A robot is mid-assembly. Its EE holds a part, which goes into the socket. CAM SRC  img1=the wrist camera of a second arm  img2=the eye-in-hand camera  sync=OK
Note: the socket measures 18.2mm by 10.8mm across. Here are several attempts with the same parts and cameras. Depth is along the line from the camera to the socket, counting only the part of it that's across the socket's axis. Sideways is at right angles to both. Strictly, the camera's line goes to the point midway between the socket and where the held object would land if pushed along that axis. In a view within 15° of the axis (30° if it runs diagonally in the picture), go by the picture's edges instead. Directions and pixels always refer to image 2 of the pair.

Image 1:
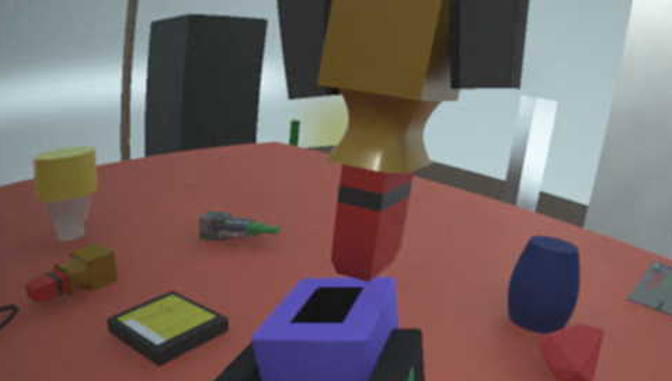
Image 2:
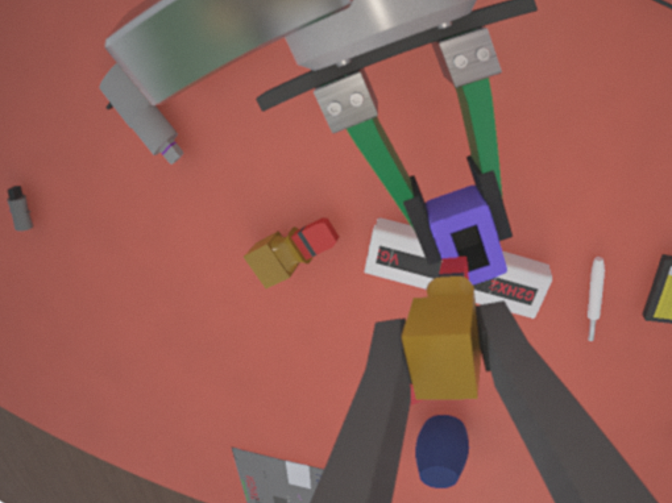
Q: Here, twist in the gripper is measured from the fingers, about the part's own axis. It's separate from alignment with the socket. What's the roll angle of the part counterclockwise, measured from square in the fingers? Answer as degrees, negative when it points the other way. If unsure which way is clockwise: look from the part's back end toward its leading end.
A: 0
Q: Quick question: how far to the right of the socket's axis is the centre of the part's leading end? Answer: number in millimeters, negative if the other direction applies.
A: -7.2
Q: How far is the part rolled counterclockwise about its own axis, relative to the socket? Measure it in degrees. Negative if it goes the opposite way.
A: -10
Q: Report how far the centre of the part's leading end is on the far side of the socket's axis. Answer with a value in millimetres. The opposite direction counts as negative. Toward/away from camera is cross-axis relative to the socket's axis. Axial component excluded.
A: +4.4
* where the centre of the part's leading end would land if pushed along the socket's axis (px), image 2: (455, 265)
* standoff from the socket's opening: 6.0 mm

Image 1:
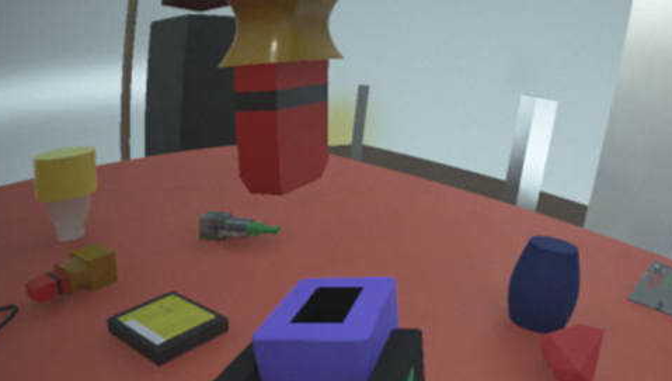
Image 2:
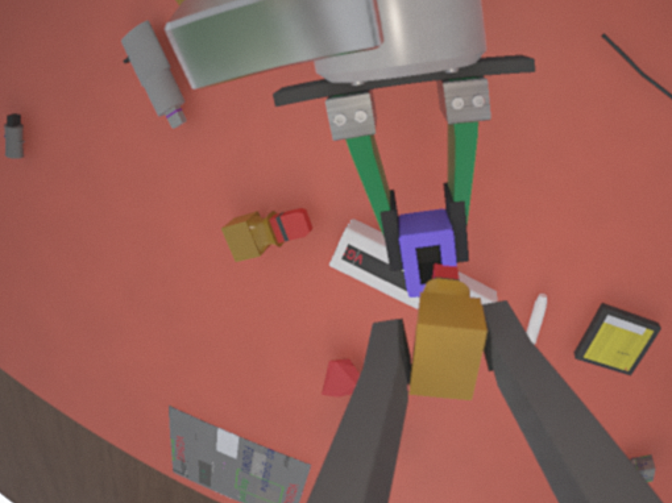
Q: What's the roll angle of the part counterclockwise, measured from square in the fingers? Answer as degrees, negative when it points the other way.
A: -16
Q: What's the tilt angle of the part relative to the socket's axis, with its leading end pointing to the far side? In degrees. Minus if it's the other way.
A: +3
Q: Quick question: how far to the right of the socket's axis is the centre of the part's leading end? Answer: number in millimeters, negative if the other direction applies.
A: +4.1
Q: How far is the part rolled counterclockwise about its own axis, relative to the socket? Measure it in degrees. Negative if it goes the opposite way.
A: -13
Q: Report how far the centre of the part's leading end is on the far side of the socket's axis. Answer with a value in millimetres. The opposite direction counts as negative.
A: -4.6
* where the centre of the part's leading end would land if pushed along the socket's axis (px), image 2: (437, 253)
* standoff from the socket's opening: 25.1 mm
